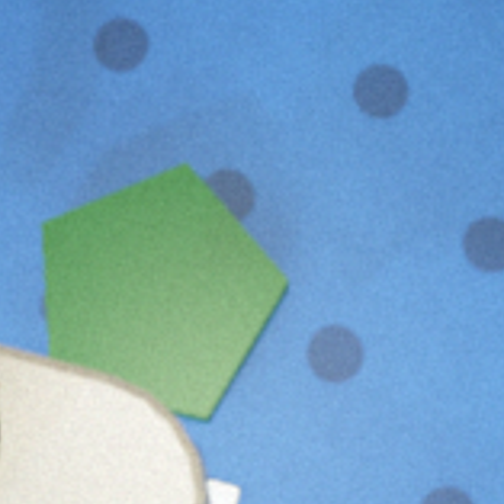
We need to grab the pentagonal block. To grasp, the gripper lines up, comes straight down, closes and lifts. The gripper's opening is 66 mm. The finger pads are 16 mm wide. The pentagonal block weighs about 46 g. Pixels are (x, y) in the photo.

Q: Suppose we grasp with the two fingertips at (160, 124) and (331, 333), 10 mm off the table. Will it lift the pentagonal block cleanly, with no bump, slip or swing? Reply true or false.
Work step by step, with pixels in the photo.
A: Way in: clear.
The fingers overlap it by 11 mm from their tips.
Width at the pads: 41 mm
Once gripped, the pads press on it about 20° from head-on.
Weight: about 46 g
Center of mass: (156, 296), 24 mm horizontally from the middle of where it's gripped
The pads can hold that.
Answer: true
